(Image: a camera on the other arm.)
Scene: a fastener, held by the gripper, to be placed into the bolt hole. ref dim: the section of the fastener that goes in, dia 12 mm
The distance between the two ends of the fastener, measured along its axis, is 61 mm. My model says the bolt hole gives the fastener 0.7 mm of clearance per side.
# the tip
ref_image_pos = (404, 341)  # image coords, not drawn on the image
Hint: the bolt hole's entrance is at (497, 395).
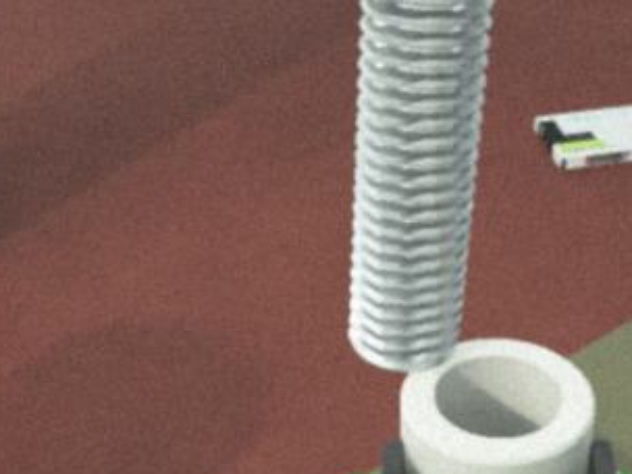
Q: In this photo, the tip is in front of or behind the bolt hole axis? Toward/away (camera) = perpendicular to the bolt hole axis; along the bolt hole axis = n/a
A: behind
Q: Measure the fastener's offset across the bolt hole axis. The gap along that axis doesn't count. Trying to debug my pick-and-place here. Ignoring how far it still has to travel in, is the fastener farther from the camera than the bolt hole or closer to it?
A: Farther
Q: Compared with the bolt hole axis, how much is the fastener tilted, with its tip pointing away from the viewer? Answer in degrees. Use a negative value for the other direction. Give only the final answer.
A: -1
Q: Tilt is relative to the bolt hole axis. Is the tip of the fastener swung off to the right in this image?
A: No.
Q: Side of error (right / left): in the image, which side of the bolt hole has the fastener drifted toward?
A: Left
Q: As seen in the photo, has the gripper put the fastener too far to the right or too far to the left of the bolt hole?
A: It has put it too far to the left.
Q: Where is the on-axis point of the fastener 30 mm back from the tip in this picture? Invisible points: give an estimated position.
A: (421, 82)
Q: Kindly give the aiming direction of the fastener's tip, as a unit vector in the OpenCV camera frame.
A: [-0.07, 0.82, 0.56]
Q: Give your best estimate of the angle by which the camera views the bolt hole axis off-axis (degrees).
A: 50 degrees
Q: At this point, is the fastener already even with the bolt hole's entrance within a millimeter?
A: yes
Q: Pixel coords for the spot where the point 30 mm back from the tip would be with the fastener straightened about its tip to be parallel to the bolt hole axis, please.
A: (401, 83)
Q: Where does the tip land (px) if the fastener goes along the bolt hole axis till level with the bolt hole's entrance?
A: (404, 347)
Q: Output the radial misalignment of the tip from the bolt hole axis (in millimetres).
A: 12.6 mm
